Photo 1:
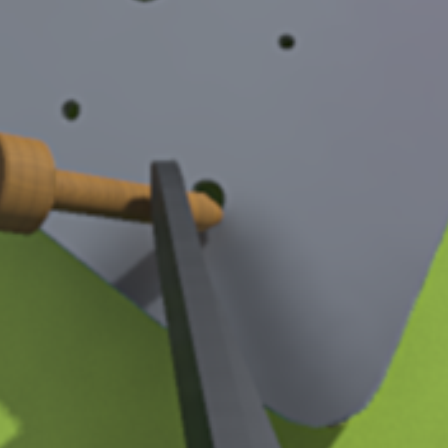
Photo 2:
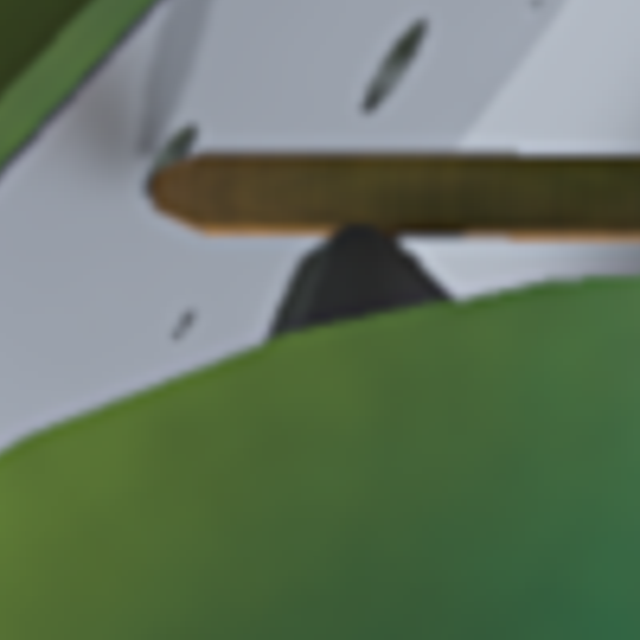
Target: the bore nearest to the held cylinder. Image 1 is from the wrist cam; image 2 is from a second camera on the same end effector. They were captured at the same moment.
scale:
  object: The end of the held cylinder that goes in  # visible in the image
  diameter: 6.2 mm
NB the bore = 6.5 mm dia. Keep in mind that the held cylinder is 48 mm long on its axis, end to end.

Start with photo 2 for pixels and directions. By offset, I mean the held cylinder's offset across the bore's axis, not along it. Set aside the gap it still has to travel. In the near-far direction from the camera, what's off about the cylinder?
It's too near the camera.
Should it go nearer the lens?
No
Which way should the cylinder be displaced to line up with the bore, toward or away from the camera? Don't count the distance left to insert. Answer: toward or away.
away
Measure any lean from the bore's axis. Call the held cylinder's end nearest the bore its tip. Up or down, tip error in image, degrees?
Down 30°
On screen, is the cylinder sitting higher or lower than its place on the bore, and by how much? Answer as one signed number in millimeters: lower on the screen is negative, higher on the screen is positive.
-2 mm
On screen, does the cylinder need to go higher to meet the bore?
Yes
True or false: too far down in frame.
True
